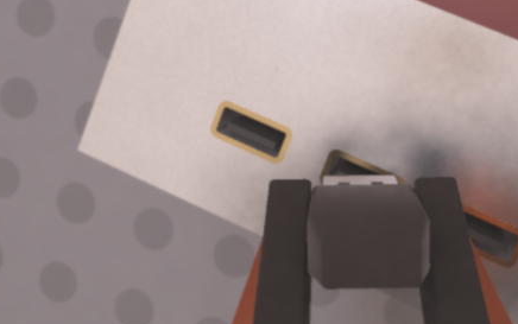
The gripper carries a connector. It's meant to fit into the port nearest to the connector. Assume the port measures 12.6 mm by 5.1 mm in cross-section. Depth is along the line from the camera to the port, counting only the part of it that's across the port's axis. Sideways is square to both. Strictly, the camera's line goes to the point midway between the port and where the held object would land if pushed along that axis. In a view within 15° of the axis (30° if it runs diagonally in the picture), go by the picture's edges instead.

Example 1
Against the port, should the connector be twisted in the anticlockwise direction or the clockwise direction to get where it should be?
clockwise

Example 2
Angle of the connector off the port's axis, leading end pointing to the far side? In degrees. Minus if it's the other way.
6.4

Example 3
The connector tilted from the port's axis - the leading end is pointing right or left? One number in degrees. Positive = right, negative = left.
-8.6

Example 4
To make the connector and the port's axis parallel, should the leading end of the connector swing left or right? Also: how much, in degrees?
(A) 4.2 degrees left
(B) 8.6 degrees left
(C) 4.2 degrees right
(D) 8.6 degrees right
D

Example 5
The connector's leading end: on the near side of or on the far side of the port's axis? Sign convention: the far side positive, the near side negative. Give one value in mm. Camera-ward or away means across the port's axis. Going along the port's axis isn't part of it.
0
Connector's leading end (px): (359, 188)
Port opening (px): (362, 181)
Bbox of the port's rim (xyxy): [324, 154, 401, 209]
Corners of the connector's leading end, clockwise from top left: (323, 175), (394, 174), (394, 201), (323, 202)
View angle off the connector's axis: 14.0 degrees
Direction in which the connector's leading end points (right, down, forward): [-0.02, -0.03, 1.00]
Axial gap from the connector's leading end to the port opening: 4 mm
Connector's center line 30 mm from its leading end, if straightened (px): (323, 255)
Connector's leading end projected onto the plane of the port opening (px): (362, 182)
